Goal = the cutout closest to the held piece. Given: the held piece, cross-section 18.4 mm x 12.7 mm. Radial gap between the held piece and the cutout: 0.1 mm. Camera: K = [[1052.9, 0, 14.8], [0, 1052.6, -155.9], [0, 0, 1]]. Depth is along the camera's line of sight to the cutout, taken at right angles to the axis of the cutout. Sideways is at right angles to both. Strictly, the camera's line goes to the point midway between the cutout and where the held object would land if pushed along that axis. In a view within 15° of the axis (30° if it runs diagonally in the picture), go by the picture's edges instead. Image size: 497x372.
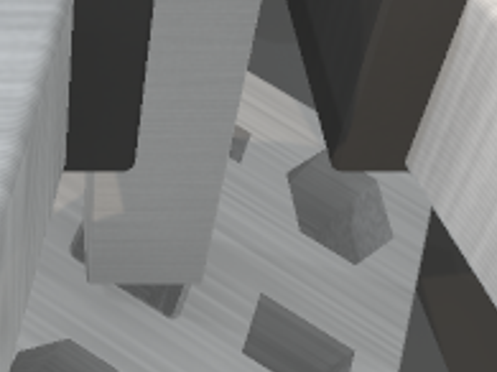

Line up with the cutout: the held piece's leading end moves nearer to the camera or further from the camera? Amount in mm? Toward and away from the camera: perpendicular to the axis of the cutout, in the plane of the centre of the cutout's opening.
1 mm further

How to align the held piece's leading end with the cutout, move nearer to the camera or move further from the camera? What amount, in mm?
1 mm further

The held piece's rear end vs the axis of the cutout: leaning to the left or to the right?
left

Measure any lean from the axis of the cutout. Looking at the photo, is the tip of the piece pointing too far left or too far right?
It's pointing too far right.

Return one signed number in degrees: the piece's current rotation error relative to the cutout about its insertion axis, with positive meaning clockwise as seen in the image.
-26

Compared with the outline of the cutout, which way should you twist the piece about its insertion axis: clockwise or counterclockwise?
Twist it clockwise.

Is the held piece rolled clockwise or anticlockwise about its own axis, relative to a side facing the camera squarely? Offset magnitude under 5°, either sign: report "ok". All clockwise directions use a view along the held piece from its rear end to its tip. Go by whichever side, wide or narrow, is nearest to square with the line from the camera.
anticlockwise

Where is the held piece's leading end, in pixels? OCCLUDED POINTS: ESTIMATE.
[140, 250]

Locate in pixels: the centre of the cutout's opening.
[137, 250]

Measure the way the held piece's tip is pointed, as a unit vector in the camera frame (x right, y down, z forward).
[0.00, 0.78, 0.62]

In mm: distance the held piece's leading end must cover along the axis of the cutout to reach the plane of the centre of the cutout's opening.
3 mm

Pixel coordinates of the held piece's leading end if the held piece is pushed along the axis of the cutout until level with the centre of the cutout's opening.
[133, 257]

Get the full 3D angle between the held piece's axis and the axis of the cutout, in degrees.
18
